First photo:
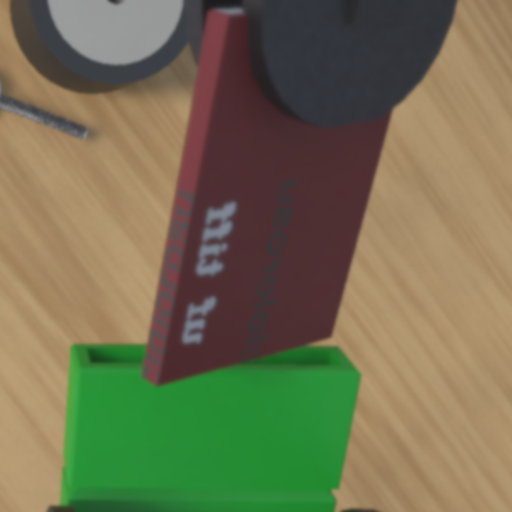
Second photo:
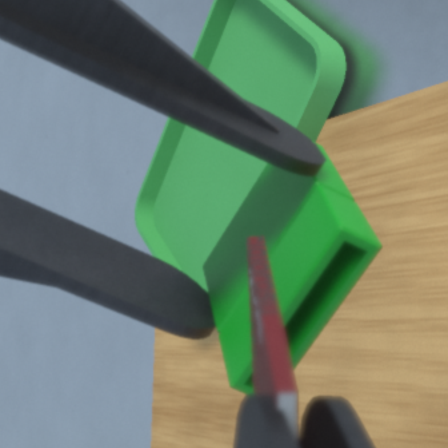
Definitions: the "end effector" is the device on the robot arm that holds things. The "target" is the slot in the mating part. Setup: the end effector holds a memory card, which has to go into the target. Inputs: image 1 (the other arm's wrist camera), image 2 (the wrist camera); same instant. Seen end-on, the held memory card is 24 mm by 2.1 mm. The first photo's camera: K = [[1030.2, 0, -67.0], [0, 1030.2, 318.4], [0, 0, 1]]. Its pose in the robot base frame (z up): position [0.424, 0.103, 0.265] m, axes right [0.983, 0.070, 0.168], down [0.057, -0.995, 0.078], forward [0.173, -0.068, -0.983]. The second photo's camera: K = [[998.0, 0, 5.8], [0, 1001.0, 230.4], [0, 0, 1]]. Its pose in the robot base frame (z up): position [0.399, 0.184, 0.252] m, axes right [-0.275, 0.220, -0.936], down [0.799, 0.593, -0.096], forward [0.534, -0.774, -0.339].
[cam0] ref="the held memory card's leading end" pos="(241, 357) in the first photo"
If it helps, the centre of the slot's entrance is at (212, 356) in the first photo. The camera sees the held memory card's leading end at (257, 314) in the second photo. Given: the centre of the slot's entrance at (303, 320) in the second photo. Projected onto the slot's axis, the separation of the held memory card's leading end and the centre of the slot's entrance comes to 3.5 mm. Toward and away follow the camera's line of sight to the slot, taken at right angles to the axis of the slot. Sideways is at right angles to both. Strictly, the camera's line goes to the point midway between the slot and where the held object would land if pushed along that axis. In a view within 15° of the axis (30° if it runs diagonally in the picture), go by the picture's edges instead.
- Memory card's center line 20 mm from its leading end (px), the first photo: (288, 152)
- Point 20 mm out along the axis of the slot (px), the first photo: (236, 166)
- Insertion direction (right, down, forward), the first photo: [-0.01, 0.91, 0.41]
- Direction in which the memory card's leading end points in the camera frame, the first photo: [-0.08, 0.90, 0.42]
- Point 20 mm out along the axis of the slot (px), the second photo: (336, 406)
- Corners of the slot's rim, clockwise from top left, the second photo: (344, 240), (367, 251), (265, 394), (243, 384)
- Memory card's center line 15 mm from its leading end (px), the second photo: (270, 384)
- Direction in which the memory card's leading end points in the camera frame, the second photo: [0.12, -0.48, 0.87]
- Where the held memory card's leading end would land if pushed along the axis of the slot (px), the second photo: (253, 301)
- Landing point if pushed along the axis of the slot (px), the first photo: (236, 390)
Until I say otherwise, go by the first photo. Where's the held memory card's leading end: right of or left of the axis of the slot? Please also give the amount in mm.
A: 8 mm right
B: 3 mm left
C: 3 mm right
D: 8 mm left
C
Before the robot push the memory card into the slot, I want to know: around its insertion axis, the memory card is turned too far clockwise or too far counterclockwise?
Too far counterclockwise
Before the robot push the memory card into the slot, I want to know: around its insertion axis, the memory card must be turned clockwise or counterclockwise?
Clockwise
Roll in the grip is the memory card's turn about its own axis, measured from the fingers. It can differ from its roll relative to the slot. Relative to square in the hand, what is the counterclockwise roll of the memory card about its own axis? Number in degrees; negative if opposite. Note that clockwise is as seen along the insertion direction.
9
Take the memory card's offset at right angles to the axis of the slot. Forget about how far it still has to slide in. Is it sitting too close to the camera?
Yes
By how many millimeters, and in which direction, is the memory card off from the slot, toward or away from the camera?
7 mm toward the camera
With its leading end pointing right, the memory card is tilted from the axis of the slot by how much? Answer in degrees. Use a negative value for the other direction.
-4
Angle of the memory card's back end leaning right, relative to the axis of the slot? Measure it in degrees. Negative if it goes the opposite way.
4
